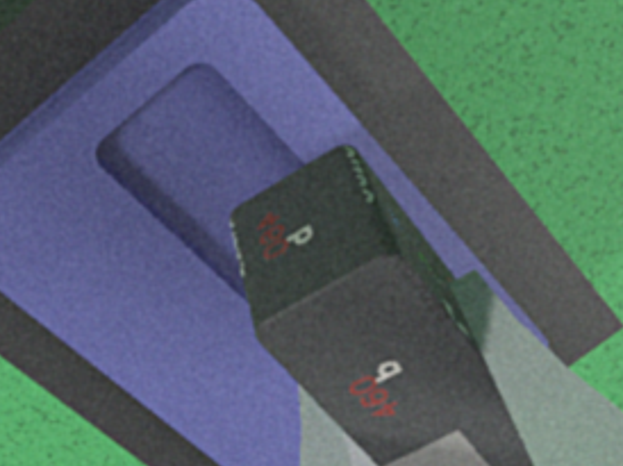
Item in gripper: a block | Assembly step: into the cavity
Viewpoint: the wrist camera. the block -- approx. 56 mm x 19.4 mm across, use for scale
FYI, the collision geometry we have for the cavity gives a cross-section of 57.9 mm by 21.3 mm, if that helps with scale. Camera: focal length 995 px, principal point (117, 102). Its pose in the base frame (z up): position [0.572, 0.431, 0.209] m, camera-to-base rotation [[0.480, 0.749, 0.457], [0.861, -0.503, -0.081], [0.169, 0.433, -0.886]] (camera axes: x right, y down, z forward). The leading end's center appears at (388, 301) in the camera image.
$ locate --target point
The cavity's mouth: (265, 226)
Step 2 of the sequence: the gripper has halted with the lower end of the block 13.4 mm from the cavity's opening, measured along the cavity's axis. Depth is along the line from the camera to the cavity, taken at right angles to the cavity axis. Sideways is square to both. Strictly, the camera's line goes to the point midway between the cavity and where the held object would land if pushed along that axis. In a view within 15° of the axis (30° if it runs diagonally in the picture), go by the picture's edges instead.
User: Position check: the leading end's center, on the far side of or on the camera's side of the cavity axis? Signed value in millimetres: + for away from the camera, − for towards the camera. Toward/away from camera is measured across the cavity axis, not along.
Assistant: +12.2
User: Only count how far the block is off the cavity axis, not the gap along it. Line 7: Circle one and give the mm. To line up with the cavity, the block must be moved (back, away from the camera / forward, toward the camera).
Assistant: Forward, toward the camera, 12.2 mm
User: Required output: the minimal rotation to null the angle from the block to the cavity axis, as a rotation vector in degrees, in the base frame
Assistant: [-9, -1, 0]
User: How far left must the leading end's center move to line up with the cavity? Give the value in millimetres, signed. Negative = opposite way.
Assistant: +9.5
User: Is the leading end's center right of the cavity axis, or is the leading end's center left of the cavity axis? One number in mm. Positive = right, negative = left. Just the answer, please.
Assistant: +9.5
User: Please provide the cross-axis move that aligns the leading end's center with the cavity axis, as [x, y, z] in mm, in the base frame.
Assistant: [-11.9, -9.8, 0.0]
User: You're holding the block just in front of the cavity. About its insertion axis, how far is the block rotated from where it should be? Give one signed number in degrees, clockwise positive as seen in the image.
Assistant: +3°
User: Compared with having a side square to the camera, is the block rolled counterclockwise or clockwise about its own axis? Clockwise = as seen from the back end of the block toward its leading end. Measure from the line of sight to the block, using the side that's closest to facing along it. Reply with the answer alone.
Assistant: Counterclockwise
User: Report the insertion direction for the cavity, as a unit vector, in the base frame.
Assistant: [0.00, 0.00, -1.00]
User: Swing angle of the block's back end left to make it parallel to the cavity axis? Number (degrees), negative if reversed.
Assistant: -9
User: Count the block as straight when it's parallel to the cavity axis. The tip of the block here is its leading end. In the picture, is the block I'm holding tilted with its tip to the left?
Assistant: No
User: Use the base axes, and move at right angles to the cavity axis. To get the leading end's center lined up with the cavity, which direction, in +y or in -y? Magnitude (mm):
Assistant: -y, 9.8 mm
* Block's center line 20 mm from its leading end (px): (432, 411)
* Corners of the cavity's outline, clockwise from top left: (85, 153), (202, 53), (421, 289), (317, 368)
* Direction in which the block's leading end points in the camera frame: [-0.04, -0.52, 0.86]
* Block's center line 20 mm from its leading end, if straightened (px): (454, 399)
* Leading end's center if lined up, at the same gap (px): (294, 278)
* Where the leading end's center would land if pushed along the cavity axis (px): (352, 248)
